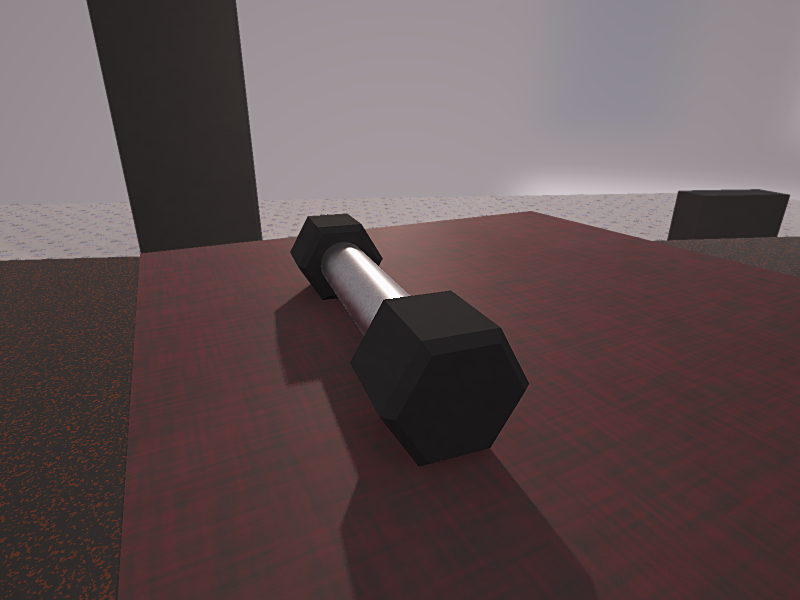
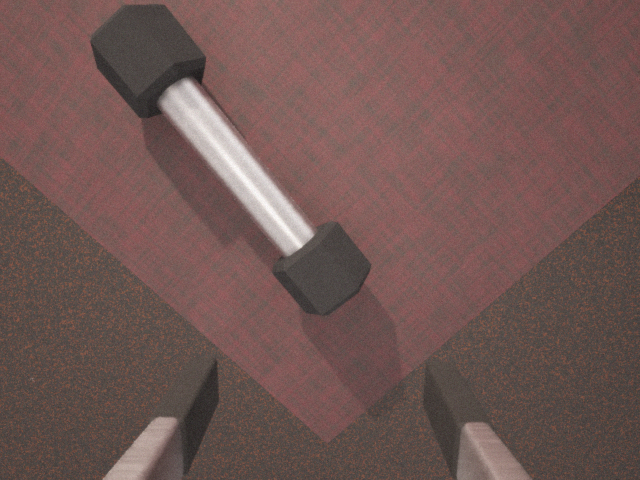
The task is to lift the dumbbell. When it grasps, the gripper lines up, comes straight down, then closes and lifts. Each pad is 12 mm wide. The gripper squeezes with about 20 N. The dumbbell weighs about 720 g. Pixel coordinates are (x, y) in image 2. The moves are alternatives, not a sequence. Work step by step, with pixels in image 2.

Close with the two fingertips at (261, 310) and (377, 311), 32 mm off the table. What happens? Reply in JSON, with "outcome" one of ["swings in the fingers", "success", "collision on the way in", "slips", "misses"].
Way in: clear.
The fingers overlap it by 8 mm from their tips.
They meet a corner or a slope.
That's too steep for friction to hold.
Answer: {"outcome": "slips"}

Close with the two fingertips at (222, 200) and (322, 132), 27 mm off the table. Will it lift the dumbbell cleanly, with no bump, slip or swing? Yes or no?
Way in: clear.
The fingers overlap it by 5 mm from their tips.
They meet a corner or a slope.
That's too steep for friction to hold.
Answer: No
